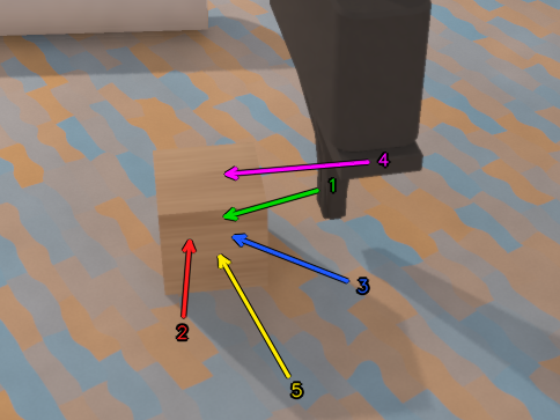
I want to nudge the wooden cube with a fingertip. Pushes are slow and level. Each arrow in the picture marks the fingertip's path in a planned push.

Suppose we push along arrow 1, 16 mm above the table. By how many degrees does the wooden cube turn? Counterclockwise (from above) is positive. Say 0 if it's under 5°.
0
